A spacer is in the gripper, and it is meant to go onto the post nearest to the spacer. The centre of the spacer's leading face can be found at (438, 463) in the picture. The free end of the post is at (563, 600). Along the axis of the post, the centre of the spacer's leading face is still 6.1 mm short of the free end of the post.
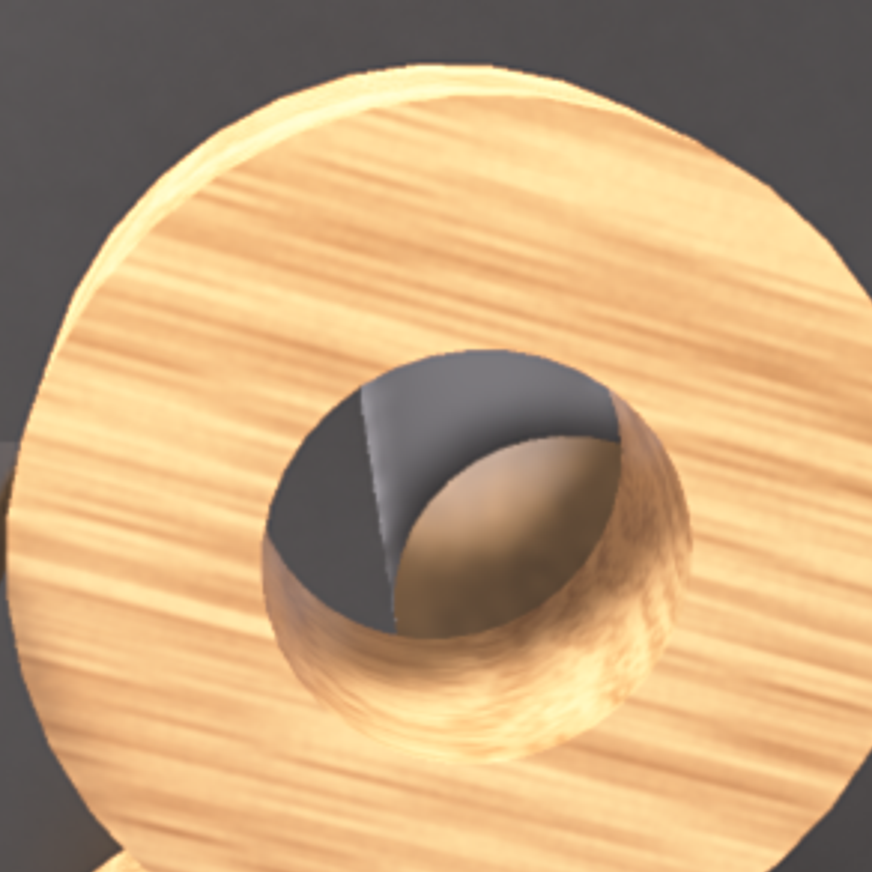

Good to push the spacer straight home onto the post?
No. Swing the spacer's back end 2° to the left, pivoting on its leading end. Shift the spacer 5.0 mm to the right and 14.3 mm further from the camera. Then guide it straight on.
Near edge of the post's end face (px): (511, 446)
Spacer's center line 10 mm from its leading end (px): (458, 512)
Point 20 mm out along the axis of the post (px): (612, 722)
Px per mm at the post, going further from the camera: 13.4
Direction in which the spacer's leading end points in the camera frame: [-0.08, -0.19, 0.98]
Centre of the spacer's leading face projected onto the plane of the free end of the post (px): (431, 438)
